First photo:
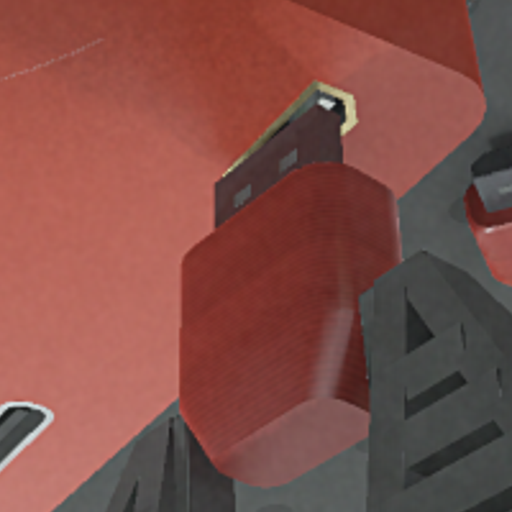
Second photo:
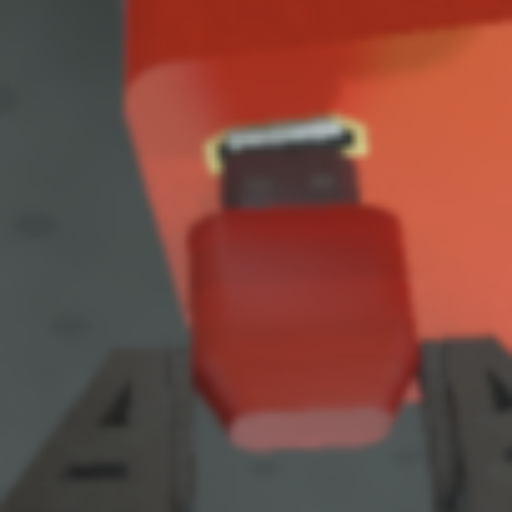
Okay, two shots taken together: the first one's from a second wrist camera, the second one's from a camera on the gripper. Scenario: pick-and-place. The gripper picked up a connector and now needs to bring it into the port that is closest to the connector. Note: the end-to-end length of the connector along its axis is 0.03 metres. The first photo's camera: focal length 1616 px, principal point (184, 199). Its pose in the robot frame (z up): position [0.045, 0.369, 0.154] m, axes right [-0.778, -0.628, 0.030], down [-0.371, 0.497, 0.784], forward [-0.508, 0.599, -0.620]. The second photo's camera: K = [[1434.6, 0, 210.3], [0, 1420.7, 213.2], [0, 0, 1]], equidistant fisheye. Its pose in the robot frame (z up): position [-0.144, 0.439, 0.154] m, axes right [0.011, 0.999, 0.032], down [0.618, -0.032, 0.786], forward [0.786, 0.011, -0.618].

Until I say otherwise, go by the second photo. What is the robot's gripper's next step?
Swing the connector's rear end 3° to the near side, pivoting on its tip. Turn it 8° counterclockwise, as seen from its rear end. Shift the connector 1 mm to the near side. Then guide it straight in.
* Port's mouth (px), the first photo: (293, 143)
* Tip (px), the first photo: (283, 152)
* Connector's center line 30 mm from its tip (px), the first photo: (294, 442)
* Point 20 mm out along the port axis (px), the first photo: (311, 327)
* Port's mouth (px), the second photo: (285, 141)
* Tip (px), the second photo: (286, 162)
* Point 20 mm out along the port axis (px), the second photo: (298, 304)
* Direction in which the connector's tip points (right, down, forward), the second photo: [-0.04, -0.81, 0.58]
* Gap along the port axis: 2 mm
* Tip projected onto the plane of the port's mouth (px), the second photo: (285, 150)
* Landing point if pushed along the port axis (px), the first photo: (281, 138)

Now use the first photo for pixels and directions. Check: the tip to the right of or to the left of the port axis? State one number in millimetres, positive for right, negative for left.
-1

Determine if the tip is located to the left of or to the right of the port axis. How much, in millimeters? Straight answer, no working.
Left, 1 mm
